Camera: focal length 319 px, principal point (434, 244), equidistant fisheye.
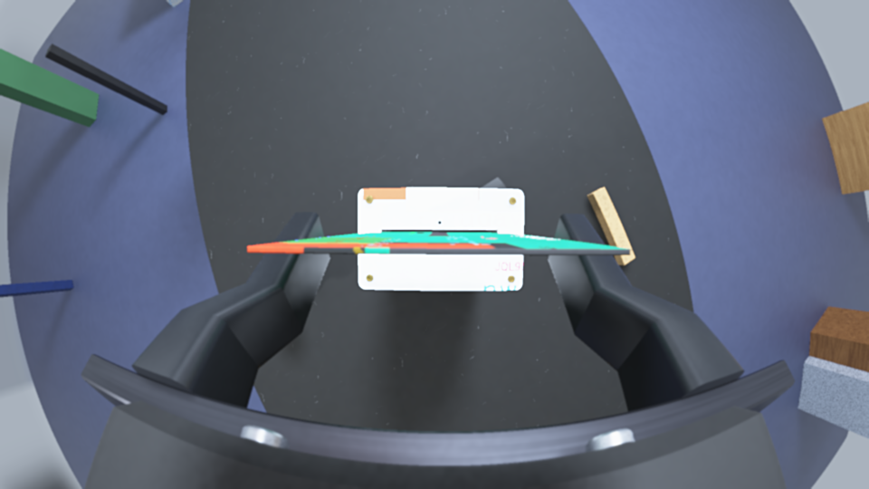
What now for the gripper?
It's lined up and straight, so slide it straight in.
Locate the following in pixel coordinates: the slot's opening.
(439, 231)
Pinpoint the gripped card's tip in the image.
(439, 233)
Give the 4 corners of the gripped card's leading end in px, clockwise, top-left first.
(375, 232), (504, 233), (504, 235), (375, 234)
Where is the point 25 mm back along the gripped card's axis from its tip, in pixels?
(439, 235)
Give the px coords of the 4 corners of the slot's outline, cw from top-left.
(381, 229), (497, 229), (497, 234), (381, 233)
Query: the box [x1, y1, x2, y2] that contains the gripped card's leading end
[375, 232, 504, 235]
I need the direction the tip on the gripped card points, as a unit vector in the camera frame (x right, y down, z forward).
[0.02, -0.06, 1.00]
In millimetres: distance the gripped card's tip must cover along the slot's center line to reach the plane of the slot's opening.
Unclear when looking along the axis: about 14 to 29 mm. A side view would help.
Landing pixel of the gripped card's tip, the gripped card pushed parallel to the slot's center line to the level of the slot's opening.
(439, 232)
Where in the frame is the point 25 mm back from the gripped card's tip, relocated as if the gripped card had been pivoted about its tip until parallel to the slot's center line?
(439, 235)
